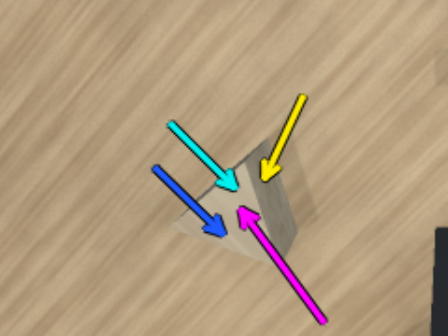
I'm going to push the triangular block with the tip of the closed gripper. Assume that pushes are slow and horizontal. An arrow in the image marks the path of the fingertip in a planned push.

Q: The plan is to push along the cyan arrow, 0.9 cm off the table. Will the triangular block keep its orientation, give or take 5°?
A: Yes
